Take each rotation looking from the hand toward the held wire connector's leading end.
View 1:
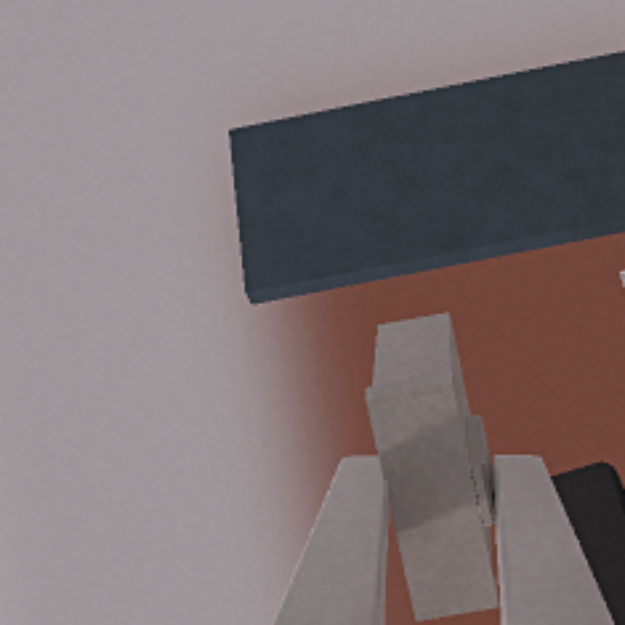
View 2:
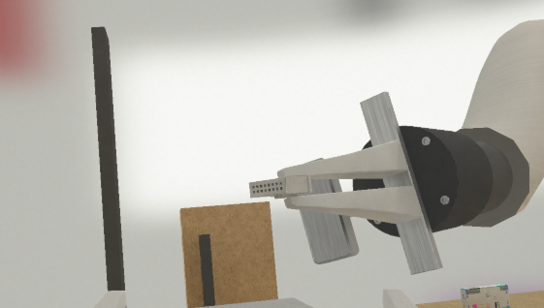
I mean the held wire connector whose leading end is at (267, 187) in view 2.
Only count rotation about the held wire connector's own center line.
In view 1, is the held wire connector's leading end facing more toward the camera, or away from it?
away
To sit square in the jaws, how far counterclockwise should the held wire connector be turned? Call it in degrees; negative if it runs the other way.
-11
